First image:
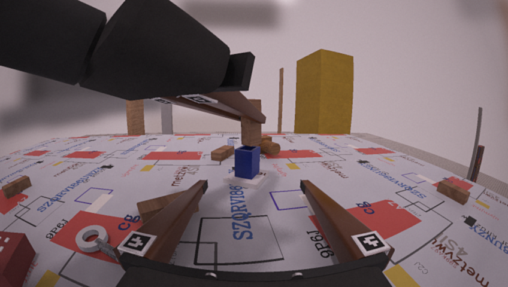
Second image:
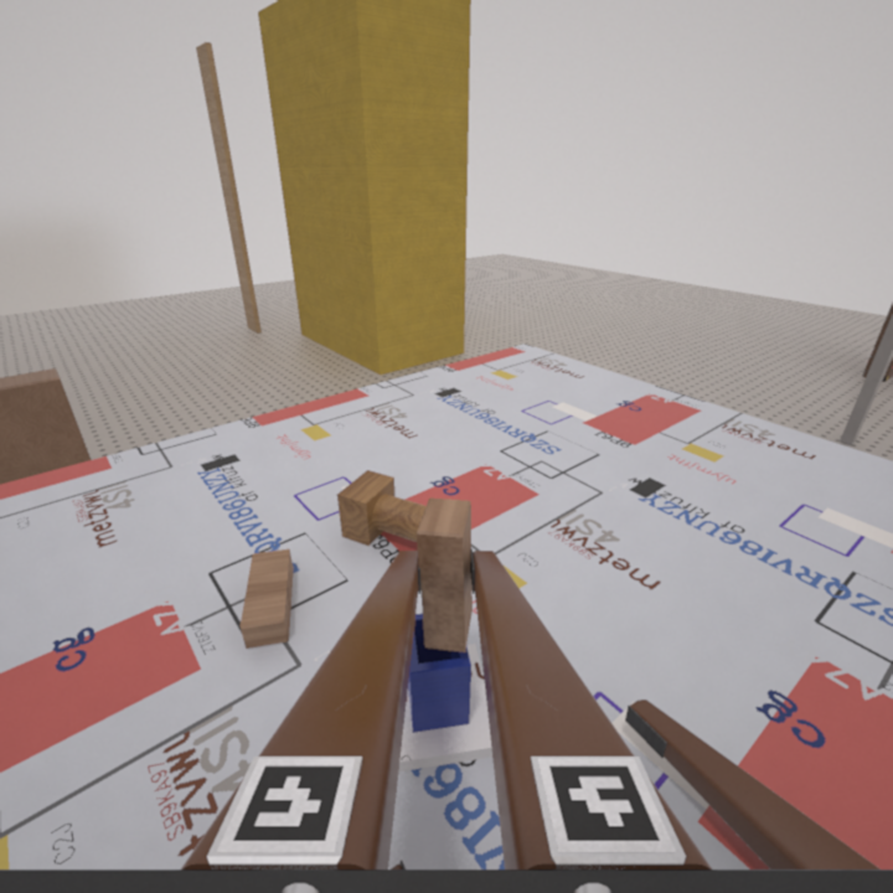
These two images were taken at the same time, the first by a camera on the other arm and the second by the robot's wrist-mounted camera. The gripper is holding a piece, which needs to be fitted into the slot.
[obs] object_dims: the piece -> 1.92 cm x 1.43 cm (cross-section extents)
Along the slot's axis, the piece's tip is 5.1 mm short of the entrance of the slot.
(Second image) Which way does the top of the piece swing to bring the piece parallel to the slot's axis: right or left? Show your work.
Lower end at (449, 629)
50 mm back along its center line: (444, 520)
If it were straight, that would be at (450, 520)
The difference has a component of 5.6 px left
At about 3.1 px/mm, that's 5.6 / 3.1 = 1.8 mm
Its top leans asin(1.8 / 50) = 2° that way, so its lower end points right
Answer: Right
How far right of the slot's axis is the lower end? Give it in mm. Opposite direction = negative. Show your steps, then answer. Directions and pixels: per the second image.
Lower end at (449, 629), slot at (435, 638)
Gap along the axis ≈ 5.1 mm
Pushed straight in, it lands at (449, 639)
Its miss has a component of 14.0 px right
Scale that way ≈ 2.67 px/mm
Offset = 14.0 / 2.67 = 5.2 mm
Answer: +5.2
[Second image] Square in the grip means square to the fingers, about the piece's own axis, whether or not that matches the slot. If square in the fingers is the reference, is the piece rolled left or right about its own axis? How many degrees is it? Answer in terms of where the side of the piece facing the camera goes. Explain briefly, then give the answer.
Across its lower end, its midline runs from (432, 628) to (466, 631)
Square in the fingers, that would run from (432, 630) to (467, 629)
So it's rolled about 10° left
Answer: 10 degrees left
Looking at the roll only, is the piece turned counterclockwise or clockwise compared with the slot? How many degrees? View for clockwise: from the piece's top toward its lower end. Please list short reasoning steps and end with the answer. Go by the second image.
Across its lower end, its midline runs from (432, 628) to (466, 631)
Matched to the slot, that would run from (432, 632) to (466, 627)
So it's rolled about 19° clockwise
Answer: 19 degrees clockwise
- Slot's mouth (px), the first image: (247, 147)
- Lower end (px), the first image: (251, 144)
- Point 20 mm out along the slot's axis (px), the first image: (248, 131)
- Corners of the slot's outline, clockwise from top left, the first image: (238, 149), (245, 145), (256, 146), (250, 150)
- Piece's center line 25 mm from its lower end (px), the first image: (251, 123)
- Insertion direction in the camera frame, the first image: [-0.02, 0.97, 0.22]
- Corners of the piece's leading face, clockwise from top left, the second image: (437, 610), (470, 613), (463, 651), (428, 647)
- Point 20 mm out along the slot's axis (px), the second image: (435, 599)
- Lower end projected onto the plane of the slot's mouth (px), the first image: (251, 148)
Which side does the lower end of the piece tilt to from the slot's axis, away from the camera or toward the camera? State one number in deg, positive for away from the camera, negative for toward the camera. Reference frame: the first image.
-1
